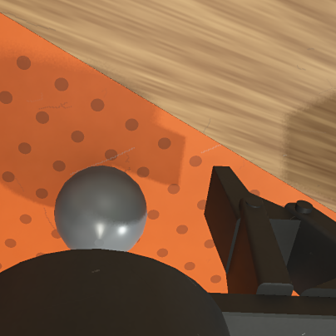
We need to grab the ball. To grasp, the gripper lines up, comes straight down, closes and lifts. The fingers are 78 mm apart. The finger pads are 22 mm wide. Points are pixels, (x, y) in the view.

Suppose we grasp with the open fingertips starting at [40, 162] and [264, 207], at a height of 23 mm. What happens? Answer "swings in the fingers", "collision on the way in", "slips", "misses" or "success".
slips
